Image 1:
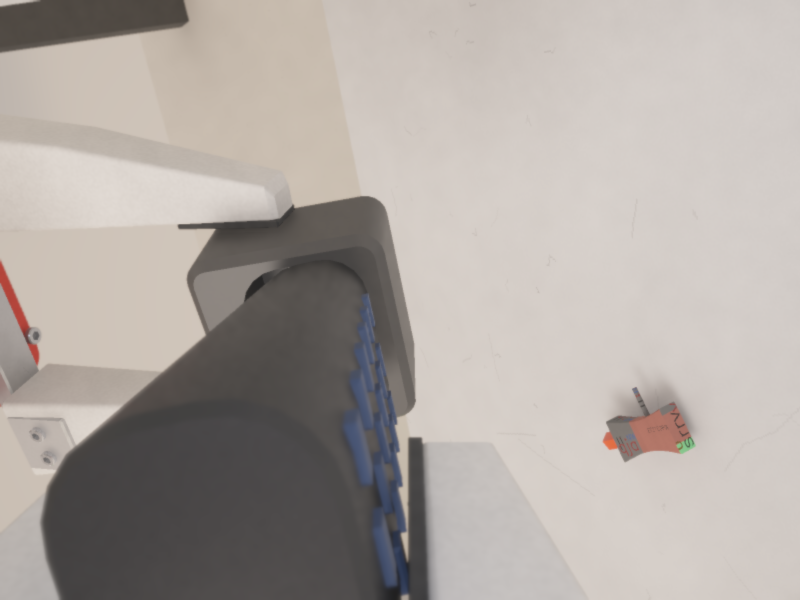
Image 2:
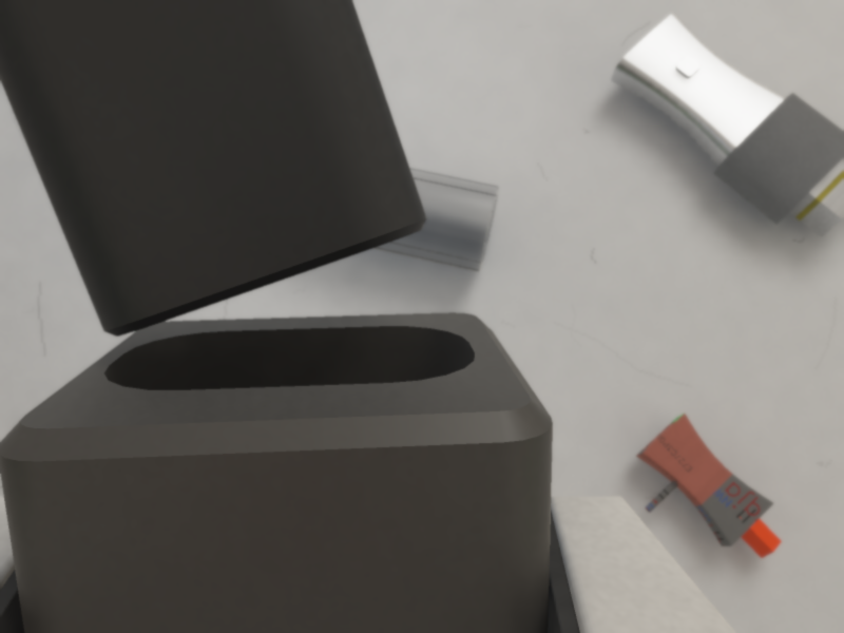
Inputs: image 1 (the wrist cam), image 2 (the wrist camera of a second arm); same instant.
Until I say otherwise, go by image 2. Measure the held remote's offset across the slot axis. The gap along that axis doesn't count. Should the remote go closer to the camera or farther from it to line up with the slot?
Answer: Closer
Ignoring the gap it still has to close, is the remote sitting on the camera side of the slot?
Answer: No
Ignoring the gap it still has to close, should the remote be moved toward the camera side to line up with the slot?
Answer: Yes
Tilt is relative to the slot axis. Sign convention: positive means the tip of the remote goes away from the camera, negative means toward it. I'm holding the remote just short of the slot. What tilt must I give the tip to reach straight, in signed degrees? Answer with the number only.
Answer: 8
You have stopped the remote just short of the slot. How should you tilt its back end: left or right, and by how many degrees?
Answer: Right, 17°
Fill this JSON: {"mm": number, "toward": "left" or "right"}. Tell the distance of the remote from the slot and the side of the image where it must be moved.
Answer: {"mm": 2, "toward": "right"}
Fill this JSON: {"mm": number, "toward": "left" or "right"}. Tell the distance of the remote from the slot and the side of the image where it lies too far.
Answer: {"mm": 2, "toward": "left"}
